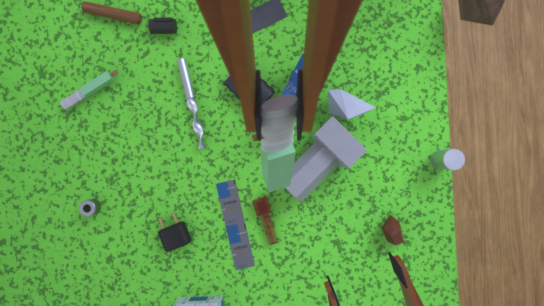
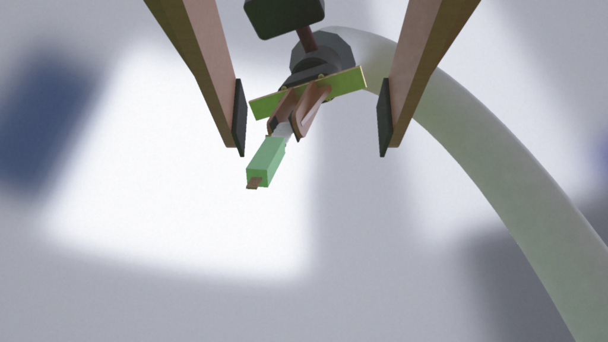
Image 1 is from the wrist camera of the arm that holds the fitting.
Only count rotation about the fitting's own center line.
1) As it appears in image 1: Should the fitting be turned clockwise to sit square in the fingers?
yes
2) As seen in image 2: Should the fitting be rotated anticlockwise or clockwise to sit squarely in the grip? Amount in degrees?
19° anticlockwise
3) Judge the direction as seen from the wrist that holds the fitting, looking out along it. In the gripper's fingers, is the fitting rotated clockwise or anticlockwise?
anticlockwise
